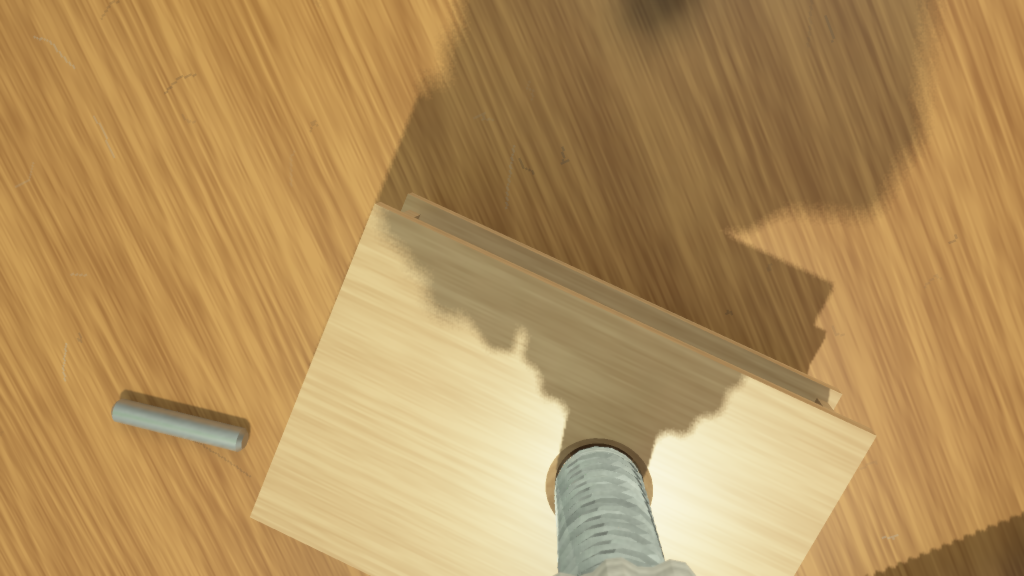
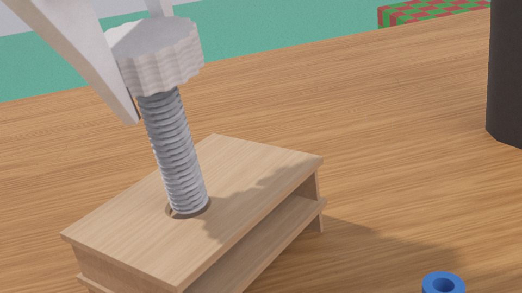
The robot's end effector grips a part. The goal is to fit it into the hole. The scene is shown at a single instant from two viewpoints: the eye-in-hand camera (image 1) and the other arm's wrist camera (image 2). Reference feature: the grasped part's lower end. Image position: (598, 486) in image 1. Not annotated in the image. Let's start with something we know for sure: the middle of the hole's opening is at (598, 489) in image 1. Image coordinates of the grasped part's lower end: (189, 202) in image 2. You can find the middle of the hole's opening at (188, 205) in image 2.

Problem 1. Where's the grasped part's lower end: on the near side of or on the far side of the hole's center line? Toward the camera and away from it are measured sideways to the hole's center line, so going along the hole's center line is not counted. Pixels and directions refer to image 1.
near side

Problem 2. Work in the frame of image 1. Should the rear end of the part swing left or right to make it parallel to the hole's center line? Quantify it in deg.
left, 6 degrees

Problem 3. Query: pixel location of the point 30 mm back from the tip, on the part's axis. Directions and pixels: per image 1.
(609, 554)

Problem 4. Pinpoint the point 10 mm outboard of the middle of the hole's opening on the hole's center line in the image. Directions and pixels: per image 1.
(597, 508)

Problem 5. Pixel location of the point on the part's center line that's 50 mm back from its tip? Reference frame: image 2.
(164, 118)

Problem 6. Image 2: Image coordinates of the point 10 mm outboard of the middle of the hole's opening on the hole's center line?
(184, 189)

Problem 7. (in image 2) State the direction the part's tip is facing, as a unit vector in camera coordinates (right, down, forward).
[0.16, 0.83, 0.53]

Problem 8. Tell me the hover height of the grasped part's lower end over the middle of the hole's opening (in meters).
0.0019 m

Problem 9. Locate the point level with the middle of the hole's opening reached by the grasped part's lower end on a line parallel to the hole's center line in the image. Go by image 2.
(190, 205)

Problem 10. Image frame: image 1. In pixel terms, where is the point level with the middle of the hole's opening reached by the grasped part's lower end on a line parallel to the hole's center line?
(598, 483)
